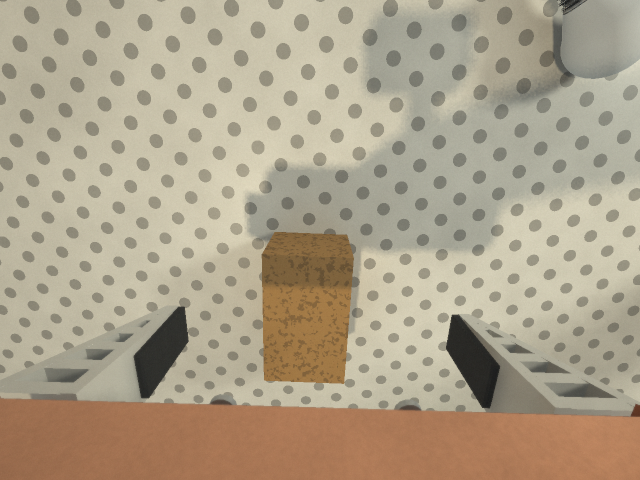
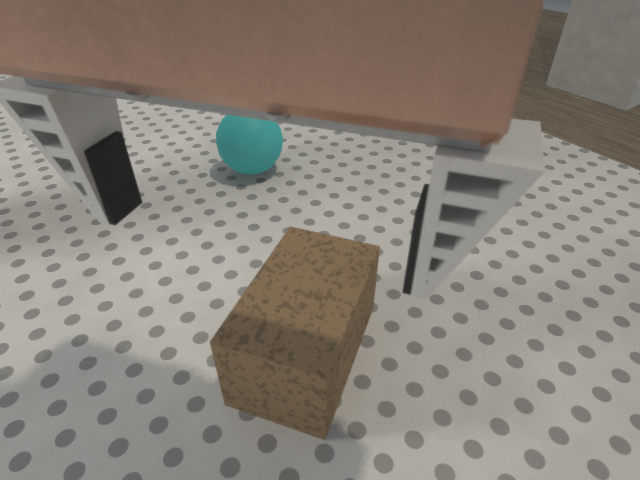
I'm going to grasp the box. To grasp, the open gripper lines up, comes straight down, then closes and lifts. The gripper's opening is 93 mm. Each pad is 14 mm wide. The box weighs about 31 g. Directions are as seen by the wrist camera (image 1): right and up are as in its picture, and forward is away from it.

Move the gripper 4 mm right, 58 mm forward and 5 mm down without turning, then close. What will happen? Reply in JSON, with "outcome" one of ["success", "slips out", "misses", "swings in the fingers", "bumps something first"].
{"outcome": "success"}

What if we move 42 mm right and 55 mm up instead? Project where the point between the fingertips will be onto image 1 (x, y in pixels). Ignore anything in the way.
[436, 173]

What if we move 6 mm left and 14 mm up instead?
[299, 289]

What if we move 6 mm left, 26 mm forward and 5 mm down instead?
[303, 320]
